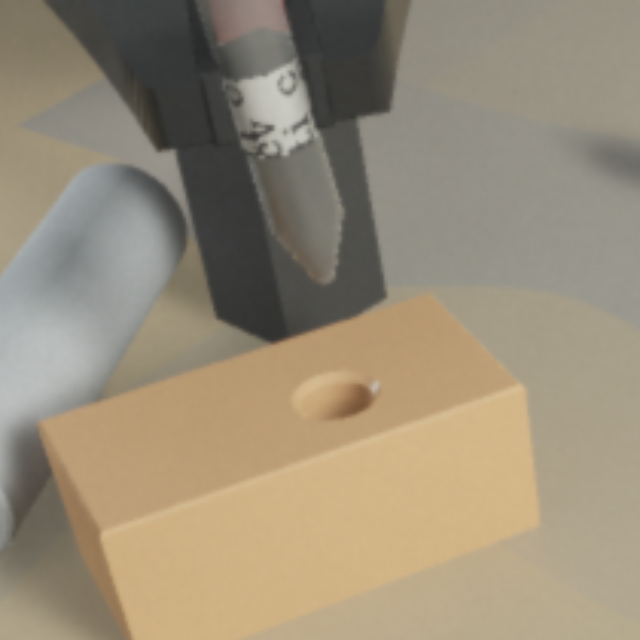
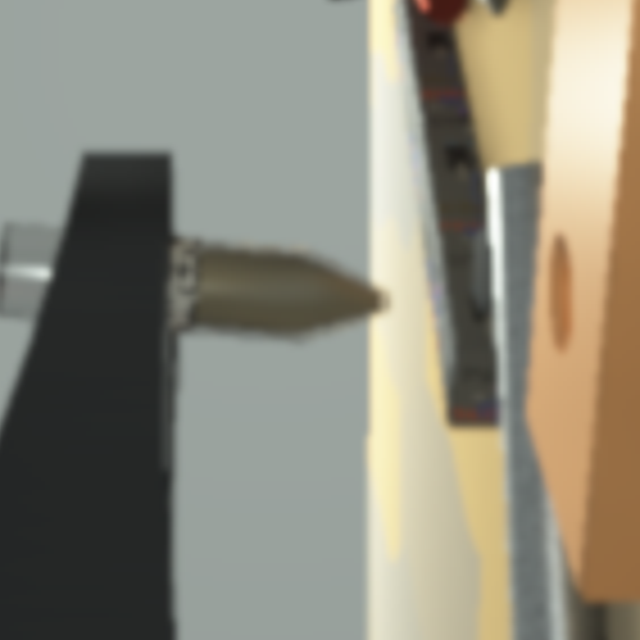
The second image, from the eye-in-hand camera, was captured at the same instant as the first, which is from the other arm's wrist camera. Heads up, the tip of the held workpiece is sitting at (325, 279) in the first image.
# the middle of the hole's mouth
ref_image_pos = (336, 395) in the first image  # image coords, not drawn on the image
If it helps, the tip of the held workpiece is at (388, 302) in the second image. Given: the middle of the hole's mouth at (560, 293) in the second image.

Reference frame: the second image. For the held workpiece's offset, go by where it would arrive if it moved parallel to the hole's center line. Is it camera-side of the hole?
No.
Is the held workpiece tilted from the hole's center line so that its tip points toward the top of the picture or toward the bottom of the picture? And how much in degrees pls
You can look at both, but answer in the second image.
4 deg down
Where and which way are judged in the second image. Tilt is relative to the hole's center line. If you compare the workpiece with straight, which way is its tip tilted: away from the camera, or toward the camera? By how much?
Away from the camera, 4 degrees
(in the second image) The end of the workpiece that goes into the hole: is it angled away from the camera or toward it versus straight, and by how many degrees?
Away from the camera, 4°
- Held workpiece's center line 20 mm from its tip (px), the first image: (276, 124)
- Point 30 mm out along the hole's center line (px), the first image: (291, 172)
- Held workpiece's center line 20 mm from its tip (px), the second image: (178, 284)
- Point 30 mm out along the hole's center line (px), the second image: (241, 290)
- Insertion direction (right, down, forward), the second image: [1.00, 0.01, 0.01]
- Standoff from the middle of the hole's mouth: 16.1 mm
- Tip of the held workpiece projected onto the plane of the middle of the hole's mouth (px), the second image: (558, 303)
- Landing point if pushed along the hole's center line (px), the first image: (347, 393)
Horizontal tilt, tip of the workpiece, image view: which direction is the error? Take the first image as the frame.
Right
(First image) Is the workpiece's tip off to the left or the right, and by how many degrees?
The right, 6°
